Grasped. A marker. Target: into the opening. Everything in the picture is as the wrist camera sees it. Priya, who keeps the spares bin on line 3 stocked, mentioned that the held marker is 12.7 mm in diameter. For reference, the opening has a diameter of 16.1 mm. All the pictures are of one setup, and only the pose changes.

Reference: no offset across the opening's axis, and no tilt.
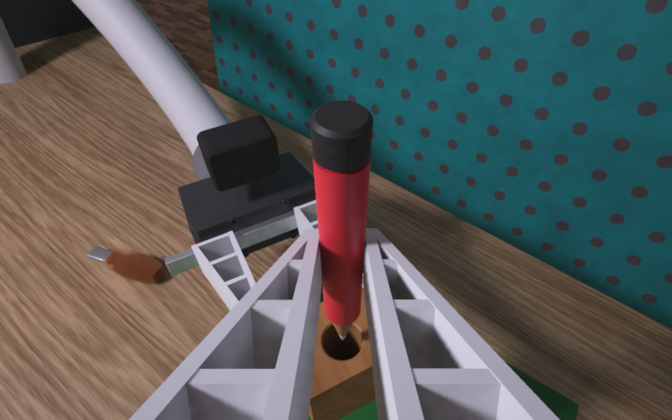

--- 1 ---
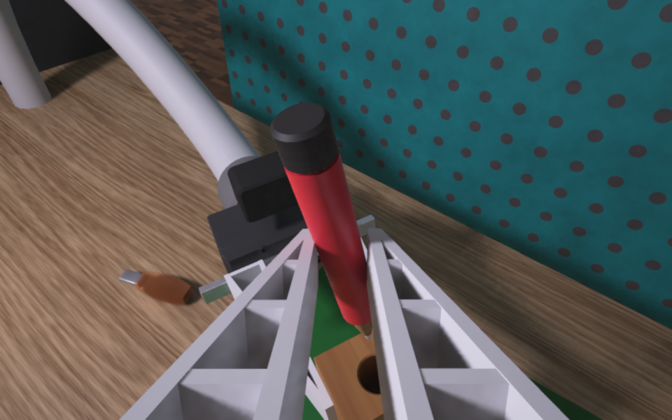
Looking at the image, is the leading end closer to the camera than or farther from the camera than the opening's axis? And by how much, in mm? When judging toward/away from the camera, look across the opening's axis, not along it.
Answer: Farther, 6.2 mm

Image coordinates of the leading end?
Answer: (368,338)

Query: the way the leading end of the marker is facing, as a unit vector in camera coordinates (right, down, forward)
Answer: [0.19, 0.66, 0.73]

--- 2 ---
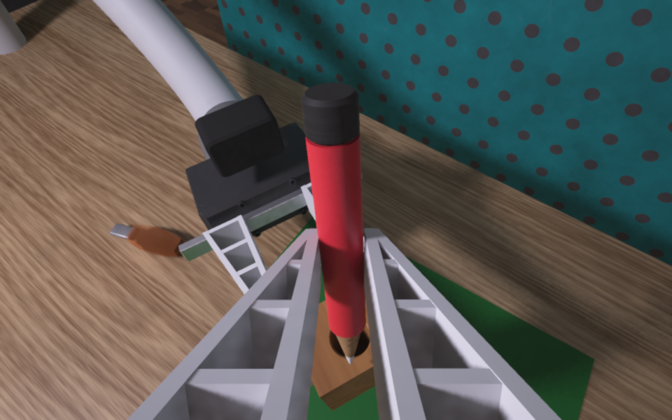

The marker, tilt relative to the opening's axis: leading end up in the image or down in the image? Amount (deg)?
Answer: Down, 20 degrees

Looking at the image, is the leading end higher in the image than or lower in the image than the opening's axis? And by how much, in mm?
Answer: Lower, 11.5 mm

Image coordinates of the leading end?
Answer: (350,362)

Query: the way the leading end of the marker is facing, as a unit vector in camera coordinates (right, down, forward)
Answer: [0.06, 0.79, 0.61]

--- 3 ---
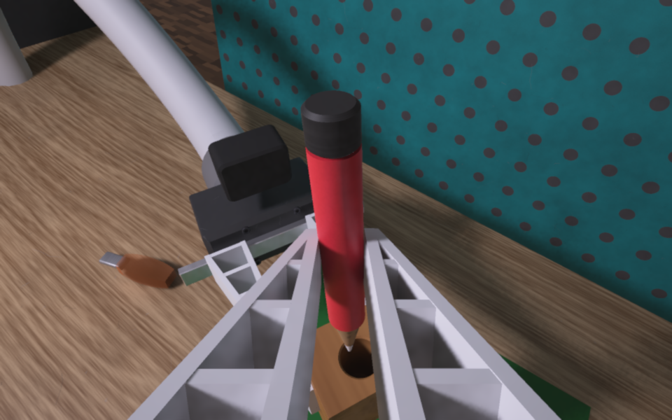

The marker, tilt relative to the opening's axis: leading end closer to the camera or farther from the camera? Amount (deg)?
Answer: Closer, 7 degrees

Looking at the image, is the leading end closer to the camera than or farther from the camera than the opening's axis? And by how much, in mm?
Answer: 0.0 mm

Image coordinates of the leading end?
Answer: (349,349)

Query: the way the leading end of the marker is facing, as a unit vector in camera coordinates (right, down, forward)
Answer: [0.06, 0.73, 0.68]

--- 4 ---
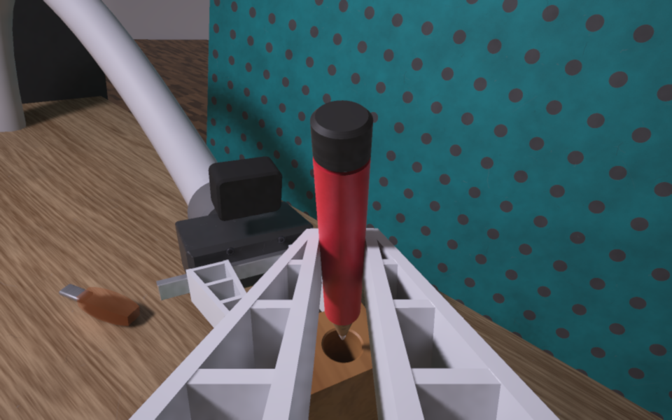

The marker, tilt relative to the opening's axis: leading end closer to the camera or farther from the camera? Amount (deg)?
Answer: Farther, 15 degrees

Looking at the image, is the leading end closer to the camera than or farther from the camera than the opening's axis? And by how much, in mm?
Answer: Closer, 1.8 mm

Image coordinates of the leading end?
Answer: (342,338)

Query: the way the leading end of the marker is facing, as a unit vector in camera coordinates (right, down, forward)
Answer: [0.01, 0.66, 0.75]

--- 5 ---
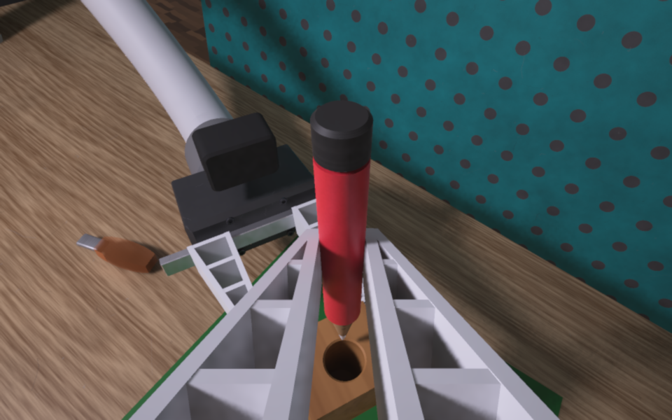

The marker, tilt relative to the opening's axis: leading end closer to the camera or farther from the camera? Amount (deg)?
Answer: Closer, 4 degrees

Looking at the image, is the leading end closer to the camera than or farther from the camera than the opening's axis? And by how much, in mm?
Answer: Farther, 6.3 mm

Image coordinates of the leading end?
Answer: (342,338)

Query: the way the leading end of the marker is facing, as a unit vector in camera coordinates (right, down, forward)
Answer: [0.01, 0.66, 0.75]

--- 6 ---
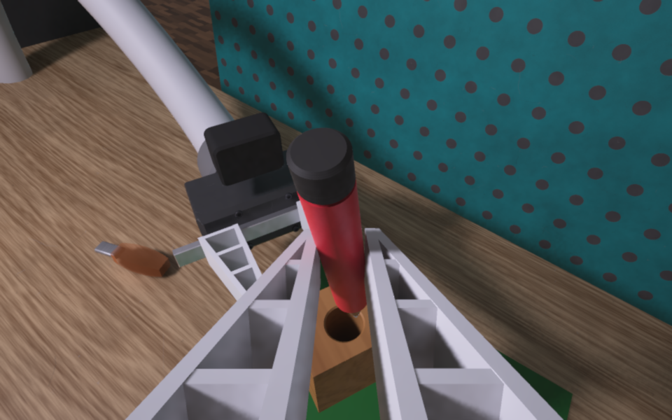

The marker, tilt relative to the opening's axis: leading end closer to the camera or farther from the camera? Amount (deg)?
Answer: Farther, 10 degrees

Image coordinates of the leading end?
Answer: (356,316)

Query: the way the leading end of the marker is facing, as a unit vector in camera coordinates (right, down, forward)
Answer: [0.11, 0.52, 0.85]

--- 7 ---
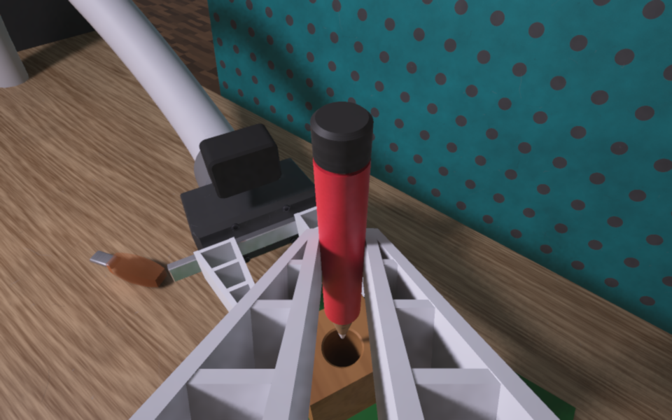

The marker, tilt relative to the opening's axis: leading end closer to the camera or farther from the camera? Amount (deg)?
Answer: Farther, 1 degree

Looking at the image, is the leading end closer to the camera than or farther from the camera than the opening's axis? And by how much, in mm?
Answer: Farther, 1.1 mm

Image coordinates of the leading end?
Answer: (342,337)

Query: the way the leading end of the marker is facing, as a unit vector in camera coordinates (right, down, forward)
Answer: [0.01, 0.66, 0.75]
